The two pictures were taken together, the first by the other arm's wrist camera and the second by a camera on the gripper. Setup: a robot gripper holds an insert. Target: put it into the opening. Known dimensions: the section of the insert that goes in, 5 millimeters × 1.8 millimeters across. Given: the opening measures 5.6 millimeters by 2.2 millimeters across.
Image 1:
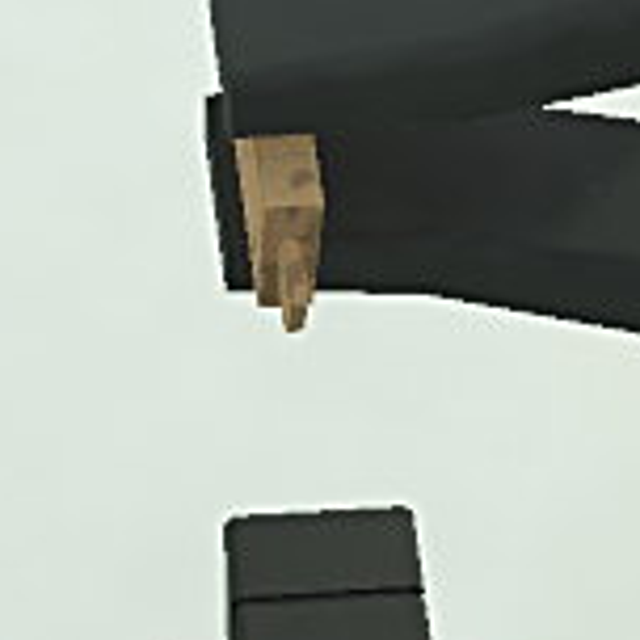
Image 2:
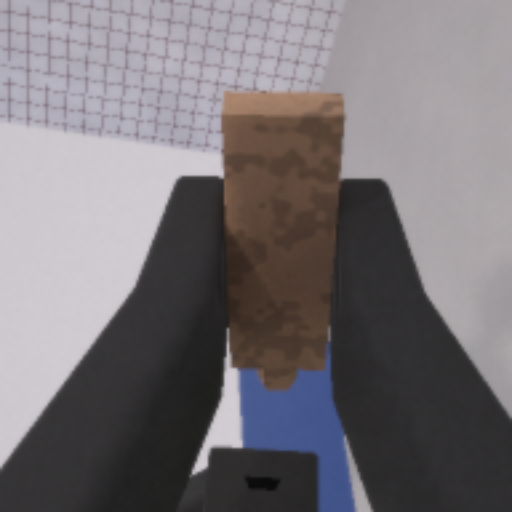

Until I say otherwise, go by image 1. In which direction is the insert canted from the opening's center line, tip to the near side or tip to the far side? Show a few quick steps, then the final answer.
Tip at (298, 318)
10 mm back along its center line: (282, 210)
If it were straight, that would be at (285, 214)
The difference has a component of 4.9 px to the near side
At about 9.5 px/mm, that's 4.9 / 9.5 = 0.5 mm
Its back end leans asin(0.5 / 10) = 3° that way, so its tip points to the far side
Answer: far side

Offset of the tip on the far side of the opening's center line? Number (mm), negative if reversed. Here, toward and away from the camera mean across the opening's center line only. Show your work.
Image 1: tip at (298, 318), opening at (312, 570)
Image 2: tip at (277, 386), opening at (262, 483)
Let g be the gap along the axis, d the offset away from image 1's camera, and s the offset to the right in image 1
s ≈ 1.2 mm
In image 1 it looks 19.5 mm out along the axis: 0.87 g - 0.49 d = 19.5
In image 2 it looks 0.9 mm across the axis (right is positive): 1.0 d - 0.1 s = 0.9
Solving: g = 23.0 mm, d = 1.0 mm
Answer: 1.0

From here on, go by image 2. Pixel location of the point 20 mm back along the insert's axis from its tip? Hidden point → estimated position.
(280, 260)

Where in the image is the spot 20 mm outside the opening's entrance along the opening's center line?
(269, 393)

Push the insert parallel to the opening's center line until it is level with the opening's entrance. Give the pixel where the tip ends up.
(267, 491)

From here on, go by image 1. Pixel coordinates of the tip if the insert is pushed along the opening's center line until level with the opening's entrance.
(329, 574)

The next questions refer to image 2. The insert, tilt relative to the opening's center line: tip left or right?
right

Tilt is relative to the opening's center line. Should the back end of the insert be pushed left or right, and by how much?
Right, 3°
